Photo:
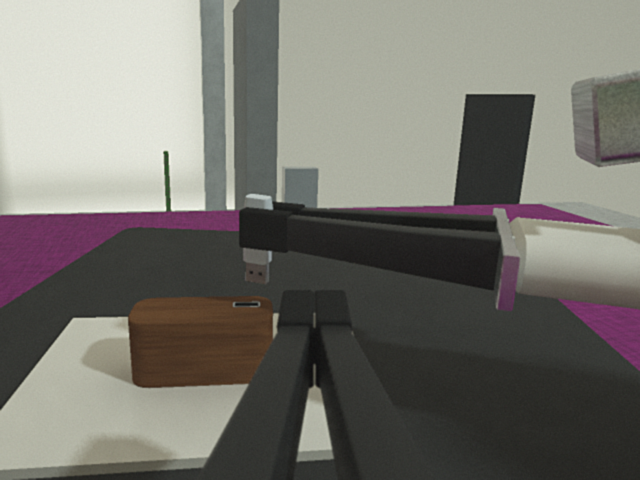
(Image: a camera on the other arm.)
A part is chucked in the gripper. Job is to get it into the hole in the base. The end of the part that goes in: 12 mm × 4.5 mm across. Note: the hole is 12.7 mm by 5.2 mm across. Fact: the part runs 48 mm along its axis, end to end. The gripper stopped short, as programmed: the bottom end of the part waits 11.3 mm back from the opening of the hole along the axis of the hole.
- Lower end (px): [257, 281]
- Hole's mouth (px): [246, 304]
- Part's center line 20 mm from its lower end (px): [257, 247]
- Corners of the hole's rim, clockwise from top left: [234, 302], [258, 302], [258, 306], [234, 306]
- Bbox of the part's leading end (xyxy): [245, 277, 268, 284]
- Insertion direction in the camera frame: [-0.04, 0.96, 0.27]
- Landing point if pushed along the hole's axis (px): [257, 300]

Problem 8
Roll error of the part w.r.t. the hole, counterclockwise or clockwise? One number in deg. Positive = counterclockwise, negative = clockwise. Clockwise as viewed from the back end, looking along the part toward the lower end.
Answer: -24

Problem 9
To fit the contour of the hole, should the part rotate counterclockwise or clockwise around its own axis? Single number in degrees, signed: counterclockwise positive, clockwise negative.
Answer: 24

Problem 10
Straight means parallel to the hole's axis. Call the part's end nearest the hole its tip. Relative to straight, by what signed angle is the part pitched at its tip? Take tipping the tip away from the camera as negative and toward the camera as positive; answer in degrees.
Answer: -4°

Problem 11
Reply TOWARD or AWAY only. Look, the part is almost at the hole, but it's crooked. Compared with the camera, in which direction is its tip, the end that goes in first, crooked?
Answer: AWAY

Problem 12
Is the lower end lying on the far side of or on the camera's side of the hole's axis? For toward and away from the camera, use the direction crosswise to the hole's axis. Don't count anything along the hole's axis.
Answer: Far side

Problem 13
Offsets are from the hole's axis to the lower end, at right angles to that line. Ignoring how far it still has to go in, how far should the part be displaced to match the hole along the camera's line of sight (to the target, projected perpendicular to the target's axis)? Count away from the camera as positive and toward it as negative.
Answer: -5.5 mm

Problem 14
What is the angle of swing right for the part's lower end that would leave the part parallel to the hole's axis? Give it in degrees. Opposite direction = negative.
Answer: 1
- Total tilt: 4°
